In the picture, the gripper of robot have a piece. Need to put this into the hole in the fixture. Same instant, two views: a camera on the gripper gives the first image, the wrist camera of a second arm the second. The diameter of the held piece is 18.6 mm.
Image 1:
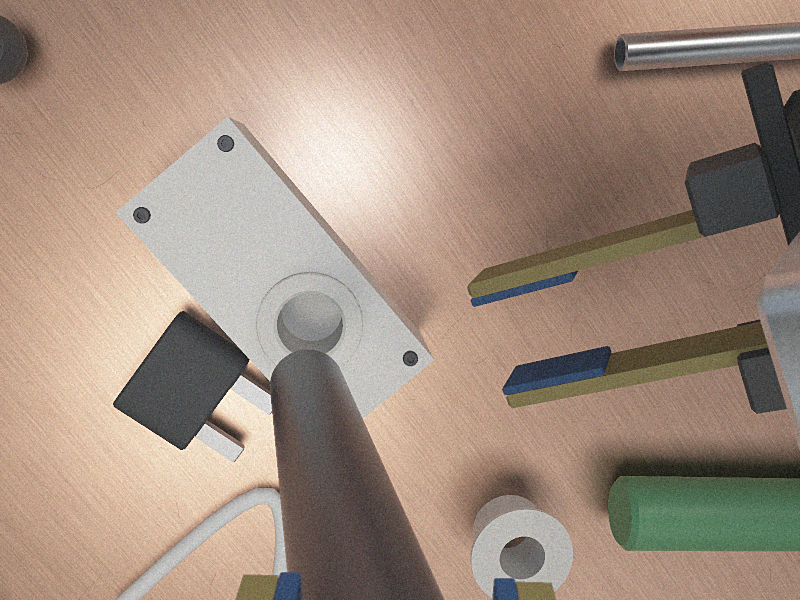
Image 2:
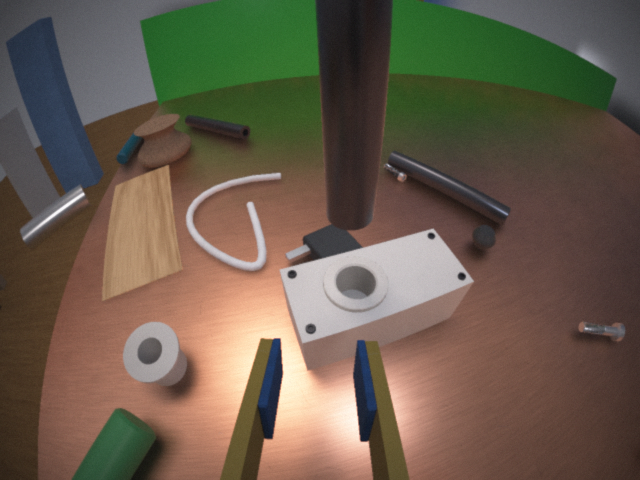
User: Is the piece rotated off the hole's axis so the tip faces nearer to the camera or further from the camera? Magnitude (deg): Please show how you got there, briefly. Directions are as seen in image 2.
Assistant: Tip at (350, 212)
50 mm back along its center line: (353, 89)
If it were straight, that would be at (357, 83)
The difference has a component of 4.6 px nearer to the camera
At about 0.89 px/mm, that's 4.6 / 0.89 = 5.2 mm
Its tail end leans asin(5.2 / 50) = 6° that way, so its tip points further from the camera
=> Further, 6°

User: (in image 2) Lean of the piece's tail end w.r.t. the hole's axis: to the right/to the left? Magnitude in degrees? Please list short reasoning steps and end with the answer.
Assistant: Tip at (350, 212)
50 mm back along its center line: (353, 89)
If it were straight, that would be at (357, 83)
The difference has a component of 3.0 px to the left
At about 3.53 px/mm, that's 3.0 / 3.53 = 0.8 mm
Its tail end leans asin(0.8 / 50) = 1° that way, so its tip points to the right
=> Left, 1°
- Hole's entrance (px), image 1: (309, 326)
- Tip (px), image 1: (307, 385)
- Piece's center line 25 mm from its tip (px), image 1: (315, 416)
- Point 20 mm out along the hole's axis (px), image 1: (307, 341)
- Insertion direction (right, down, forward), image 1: [-0.09, -0.18, 0.98]
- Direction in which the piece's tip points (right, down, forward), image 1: [-0.19, -0.17, 0.97]
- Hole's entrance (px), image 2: (356, 280)
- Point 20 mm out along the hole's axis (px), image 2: (359, 254)
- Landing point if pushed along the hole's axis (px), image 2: (344, 277)
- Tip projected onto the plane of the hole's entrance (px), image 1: (311, 345)

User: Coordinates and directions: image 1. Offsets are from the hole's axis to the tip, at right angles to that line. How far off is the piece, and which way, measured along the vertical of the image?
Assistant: 6.0 mm toward the bottom
